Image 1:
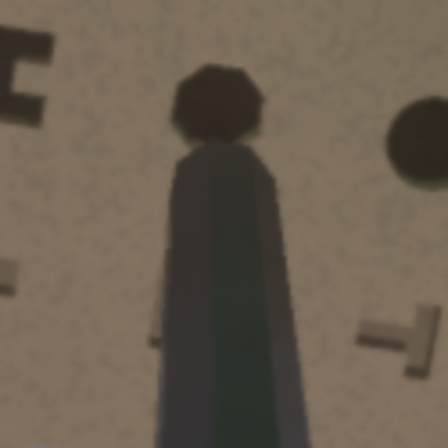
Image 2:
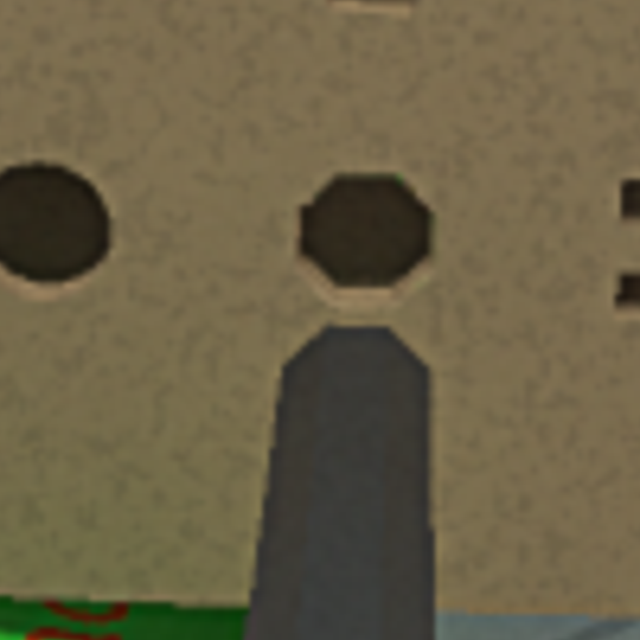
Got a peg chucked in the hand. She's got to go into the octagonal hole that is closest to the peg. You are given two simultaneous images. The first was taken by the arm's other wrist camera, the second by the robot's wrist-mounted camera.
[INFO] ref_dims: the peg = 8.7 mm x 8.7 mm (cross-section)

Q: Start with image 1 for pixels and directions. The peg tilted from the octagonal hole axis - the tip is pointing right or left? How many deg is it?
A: 0 deg
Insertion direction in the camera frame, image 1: [-0.03, -0.17, 0.98]
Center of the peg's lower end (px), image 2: (355, 393)
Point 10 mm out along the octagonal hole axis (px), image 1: (219, 133)
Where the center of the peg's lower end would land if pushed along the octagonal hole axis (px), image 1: (218, 110)
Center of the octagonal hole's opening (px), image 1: (218, 109)
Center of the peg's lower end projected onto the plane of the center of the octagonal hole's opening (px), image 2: (364, 240)
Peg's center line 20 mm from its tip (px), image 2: (347, 527)
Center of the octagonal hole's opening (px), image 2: (365, 241)
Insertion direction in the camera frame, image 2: [0.02, -0.31, 0.95]
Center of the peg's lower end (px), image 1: (221, 189)
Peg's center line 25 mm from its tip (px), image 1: (225, 284)
